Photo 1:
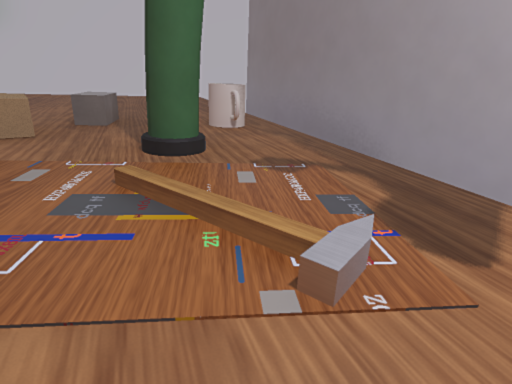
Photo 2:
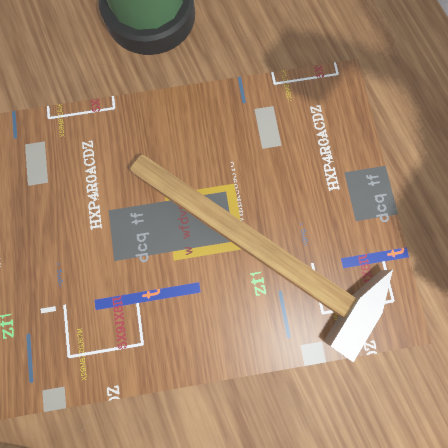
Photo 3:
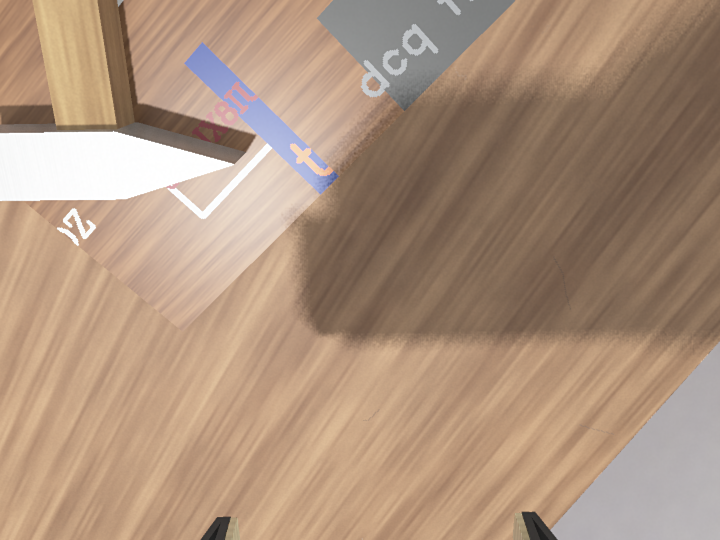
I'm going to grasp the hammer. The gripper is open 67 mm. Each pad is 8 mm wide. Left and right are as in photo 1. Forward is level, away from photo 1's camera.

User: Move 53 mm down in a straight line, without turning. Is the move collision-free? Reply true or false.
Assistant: true
